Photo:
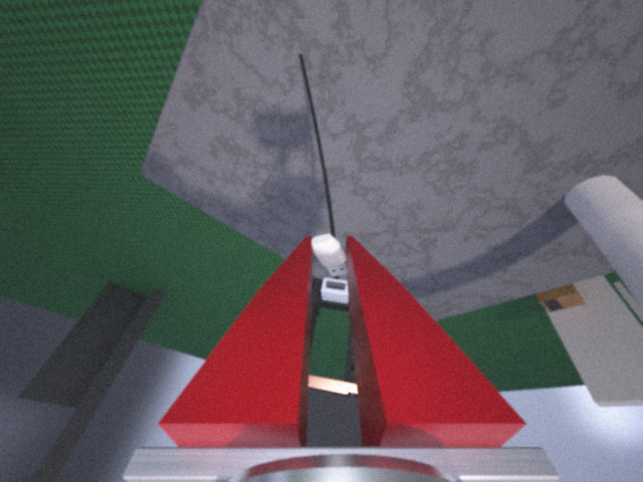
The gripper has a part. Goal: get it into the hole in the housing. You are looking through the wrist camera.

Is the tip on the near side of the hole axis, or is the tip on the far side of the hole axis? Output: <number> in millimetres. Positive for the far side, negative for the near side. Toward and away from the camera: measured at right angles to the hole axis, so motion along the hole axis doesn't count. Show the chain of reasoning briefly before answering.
Tip at (341, 272), hole at (335, 285)
Gap along the axis ≈ 12.2 mm
Pushed straight in, it lands at (341, 282)
Its miss has a component of 3.3 px to the far side
Scale that way ≈ 1.33 px/mm
Offset = 3.3 / 1.33 = 2.5 mm
So: 2.5
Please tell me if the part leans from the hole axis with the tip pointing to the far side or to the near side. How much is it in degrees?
4 deg to the near side
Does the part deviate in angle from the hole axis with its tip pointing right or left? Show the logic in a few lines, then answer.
Tip at (341, 272)
30 mm back along its center line: (322, 241)
If it were straight, that would be at (341, 241)
The difference has a component of 18.6 px left
At about 1.86 px/mm, that's 18.6 / 1.86 = 10.0 mm
Its back end leans asin(10.0 / 30) = 19° that way, so its tip points right
So: right
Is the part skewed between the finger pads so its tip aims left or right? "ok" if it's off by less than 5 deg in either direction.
right
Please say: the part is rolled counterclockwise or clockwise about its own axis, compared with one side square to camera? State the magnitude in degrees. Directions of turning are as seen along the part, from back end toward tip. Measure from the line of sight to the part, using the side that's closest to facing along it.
26 deg clockwise
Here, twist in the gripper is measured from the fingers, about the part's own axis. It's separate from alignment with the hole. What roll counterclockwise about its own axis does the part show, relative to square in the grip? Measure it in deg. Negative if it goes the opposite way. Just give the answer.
-4
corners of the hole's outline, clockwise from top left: (327, 280), (345, 283), (344, 290), (325, 287)
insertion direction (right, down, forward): [0.07, 0.64, 0.76]
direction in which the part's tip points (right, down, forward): [0.39, 0.64, 0.66]
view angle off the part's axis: 40 deg
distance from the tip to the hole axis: 4.5 mm
